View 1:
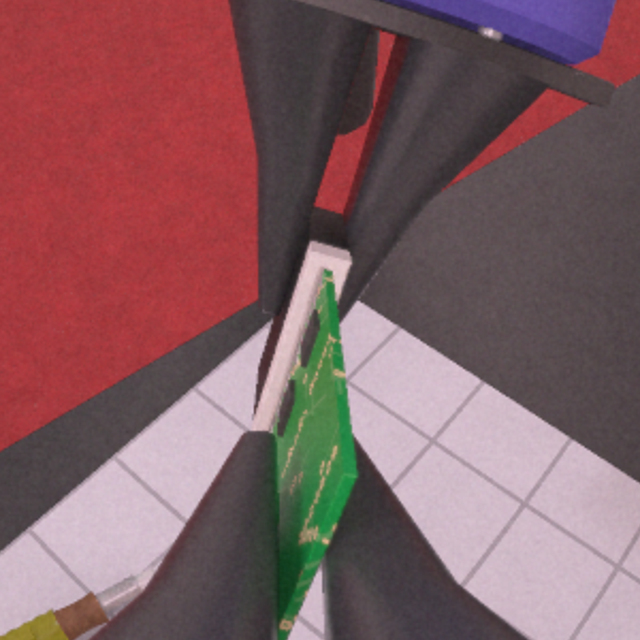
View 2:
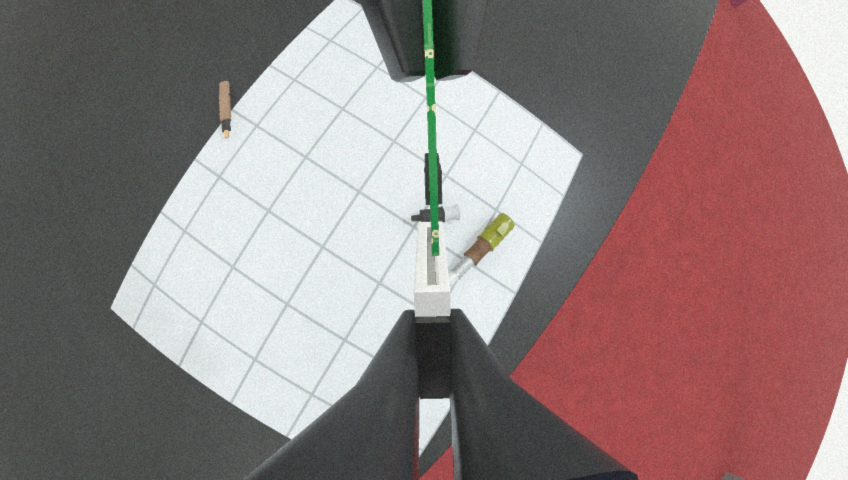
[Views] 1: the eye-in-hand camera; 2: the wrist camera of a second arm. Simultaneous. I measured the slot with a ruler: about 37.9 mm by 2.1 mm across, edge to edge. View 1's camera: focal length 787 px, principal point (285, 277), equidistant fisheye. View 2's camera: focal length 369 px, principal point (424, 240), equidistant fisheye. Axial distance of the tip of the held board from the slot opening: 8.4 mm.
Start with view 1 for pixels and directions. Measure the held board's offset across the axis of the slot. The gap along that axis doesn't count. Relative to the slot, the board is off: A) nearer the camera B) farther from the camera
A

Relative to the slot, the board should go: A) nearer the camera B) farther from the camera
B

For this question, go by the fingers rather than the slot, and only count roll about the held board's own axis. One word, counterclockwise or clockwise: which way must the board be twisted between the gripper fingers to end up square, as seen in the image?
counterclockwise

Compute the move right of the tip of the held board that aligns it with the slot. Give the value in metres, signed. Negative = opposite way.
0.000

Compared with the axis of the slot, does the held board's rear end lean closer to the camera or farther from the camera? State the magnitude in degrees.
0°

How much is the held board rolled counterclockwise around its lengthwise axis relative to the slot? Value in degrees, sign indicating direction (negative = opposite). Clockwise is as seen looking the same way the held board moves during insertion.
0

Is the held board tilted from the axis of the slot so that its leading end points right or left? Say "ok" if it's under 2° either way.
ok
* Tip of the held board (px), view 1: (298, 358)
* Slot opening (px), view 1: (298, 356)
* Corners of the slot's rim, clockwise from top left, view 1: (321, 269), (332, 272), (277, 435), (267, 432)
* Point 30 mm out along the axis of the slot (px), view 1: (298, 434)
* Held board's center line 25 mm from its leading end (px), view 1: (299, 427)
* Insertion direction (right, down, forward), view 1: [0.02, -0.34, 0.94]
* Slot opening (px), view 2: (430, 249)
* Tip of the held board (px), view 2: (433, 225)
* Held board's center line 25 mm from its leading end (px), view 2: (430, 127)
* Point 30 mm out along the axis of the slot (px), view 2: (427, 139)
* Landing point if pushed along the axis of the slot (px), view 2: (434, 254)
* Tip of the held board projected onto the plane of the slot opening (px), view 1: (298, 340)

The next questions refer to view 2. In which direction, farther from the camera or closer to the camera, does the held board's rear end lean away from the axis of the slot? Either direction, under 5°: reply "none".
none

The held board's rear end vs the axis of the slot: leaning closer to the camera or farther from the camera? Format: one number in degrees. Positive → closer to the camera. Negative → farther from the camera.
0

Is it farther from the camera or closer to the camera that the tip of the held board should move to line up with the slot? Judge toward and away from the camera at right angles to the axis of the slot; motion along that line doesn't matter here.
Farther
